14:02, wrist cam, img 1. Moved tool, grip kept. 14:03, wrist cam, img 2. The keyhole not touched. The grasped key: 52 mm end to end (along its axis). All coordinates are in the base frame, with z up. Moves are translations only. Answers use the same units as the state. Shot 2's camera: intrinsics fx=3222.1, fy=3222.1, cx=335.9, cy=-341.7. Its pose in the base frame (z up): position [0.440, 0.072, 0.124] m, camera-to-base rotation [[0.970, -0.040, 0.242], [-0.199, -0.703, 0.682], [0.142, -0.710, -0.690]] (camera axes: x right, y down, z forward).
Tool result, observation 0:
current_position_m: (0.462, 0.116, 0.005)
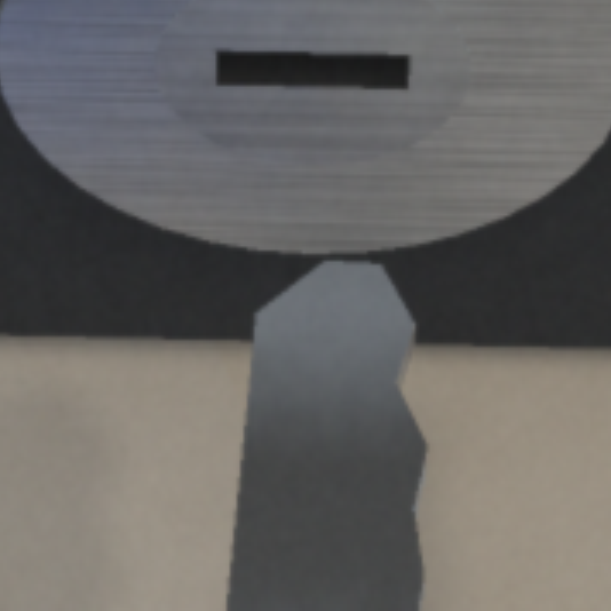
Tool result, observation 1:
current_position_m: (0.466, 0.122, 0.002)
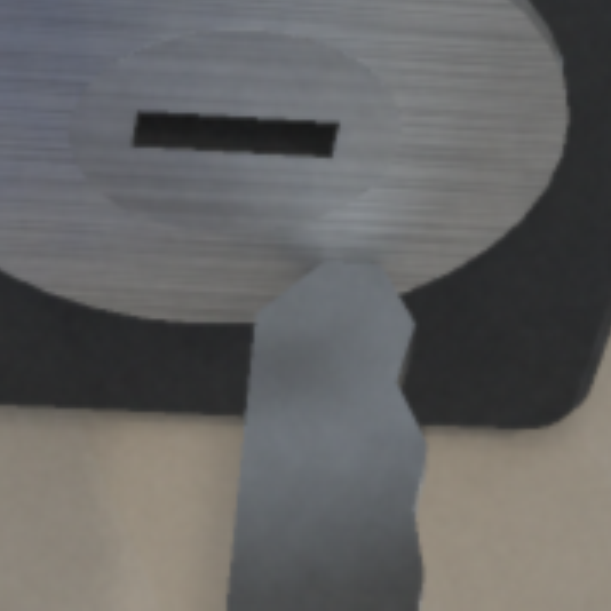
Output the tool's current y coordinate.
0.122 m

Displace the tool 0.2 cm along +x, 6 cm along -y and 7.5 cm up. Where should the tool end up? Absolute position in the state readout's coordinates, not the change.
(0.468, 0.062, 0.077)
